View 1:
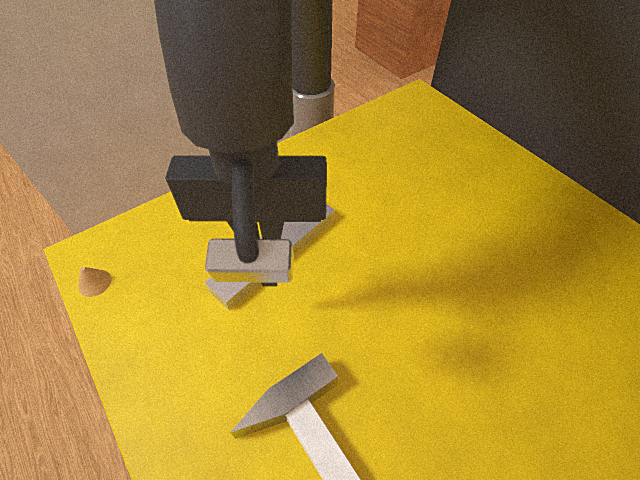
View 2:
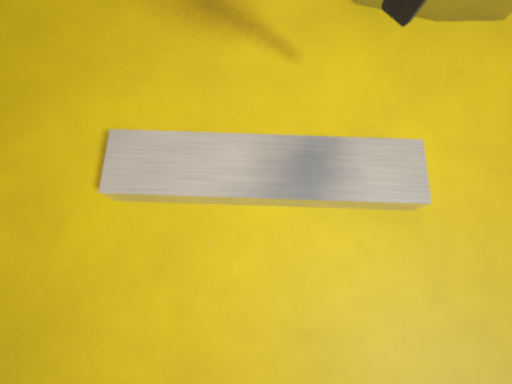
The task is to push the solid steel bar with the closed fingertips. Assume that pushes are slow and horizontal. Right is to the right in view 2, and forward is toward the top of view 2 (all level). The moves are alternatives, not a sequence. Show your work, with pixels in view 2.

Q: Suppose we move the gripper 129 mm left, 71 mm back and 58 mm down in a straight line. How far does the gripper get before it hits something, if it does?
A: Path of the gripper's tip: [394, 16] to [165, 179]
Height above the table: 69 mm to 11 mm
After 130 mm, a finger hits the solid steel bar at [197, 156].
Answer: About 130 mm

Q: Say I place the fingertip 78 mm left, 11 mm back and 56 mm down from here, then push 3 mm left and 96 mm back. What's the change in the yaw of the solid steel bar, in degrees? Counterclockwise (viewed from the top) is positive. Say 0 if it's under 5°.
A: Center of mass: [265, 170]
Path: [245, 96] to [239, 236]
Looking along the push, its line passes 15 mm right of the center of mass.
Pushing on the right turns it counterclockwise.
Answer: 39

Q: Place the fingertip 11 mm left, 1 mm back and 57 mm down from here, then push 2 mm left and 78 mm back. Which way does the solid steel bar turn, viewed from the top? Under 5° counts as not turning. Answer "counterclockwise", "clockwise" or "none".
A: Center of mass: [265, 170]
Path: [340, 85] to [345, 193]
Looking along the push, its line passes 52 mm left of the center of mass.
Pushing on the left turns it clockwise.
Answer: clockwise

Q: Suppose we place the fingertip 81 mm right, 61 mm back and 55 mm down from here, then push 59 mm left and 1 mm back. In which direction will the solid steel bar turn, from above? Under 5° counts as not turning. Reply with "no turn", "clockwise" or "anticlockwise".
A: Center of mass: [265, 170]
Path: [491, 165] to [401, 167]
The line of the push goes through the center of mass.
That leaves almost no lever to turn it.
Answer: no turn

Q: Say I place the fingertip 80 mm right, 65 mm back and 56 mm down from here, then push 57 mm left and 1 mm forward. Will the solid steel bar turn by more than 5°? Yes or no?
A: Center of mass: [265, 170]
Path: [488, 171] to [400, 170]
Looking along the push, its line passes 1 mm right of the center of mass.
That leaves almost no lever to turn it.
Answer: No
